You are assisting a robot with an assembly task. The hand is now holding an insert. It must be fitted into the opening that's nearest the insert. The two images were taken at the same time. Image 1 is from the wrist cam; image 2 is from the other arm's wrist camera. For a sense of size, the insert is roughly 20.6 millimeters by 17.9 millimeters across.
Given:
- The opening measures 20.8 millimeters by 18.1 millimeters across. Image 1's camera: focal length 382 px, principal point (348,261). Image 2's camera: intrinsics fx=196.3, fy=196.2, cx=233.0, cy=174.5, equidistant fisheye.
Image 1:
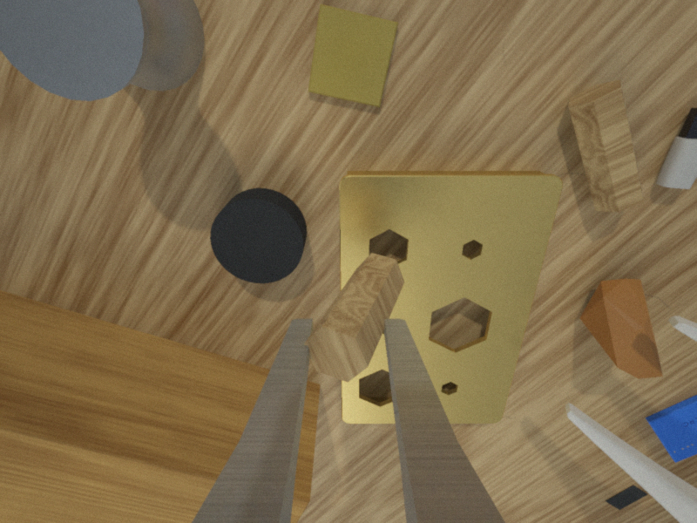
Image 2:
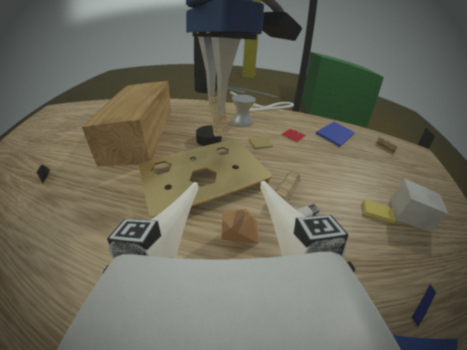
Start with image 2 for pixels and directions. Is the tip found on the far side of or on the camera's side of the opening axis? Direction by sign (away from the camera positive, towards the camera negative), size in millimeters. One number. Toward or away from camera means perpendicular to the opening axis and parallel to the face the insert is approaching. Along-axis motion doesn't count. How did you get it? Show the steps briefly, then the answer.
Image 2: tip at (221,134), opening at (222,151)
Image 1: tip at (380,275), opening at (388,249)
Let g be the gap along the axis, d the offset away from image 2's camera, and s the offset to the right in image 2
s ≈ -2.4 mm
In image 2 it looks 22.7 mm out along the axis: 0.82 g + 0.57 d = 22.7
In image 1 it looks 9.4 mm out along the axis: 0.44 g - 0.57 d - 0.7 s = 9.4
Solving: g = 24.1 mm, d = 5.1 mm
So: 5.1
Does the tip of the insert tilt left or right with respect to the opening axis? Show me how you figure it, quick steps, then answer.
Tip at (221,134)
50 mm back along its center line: (216,97)
If it were straight, that would be at (221,99)
The difference has a component of 5.9 px left
At about 0.79 px/mm, that's 5.9 / 0.79 = 7.5 mm
Its back end leans asin(7.5 / 50) = 9° that way, so its tip points right
So: Right
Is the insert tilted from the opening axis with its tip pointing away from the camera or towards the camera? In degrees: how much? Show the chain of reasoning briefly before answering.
If it were straight, the insert would be seen about 60° from end-on
It's seen about 78° from end-on
Its back end leans 78 - 60 = 18° away from the camera, so its tip points towards the camera
So: Towards, 18°
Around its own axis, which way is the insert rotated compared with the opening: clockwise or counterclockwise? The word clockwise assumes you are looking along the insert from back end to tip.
Counterclockwise
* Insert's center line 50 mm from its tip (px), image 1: (336,352)
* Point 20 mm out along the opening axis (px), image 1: (392,270)
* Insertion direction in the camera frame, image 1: [0.00, -0.46, 0.89]
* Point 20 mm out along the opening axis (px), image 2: (222,138)
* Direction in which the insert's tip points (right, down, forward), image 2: [0.11, 0.90, 0.41]
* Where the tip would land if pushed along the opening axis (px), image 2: (220,148)
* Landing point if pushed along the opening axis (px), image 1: (376,249)
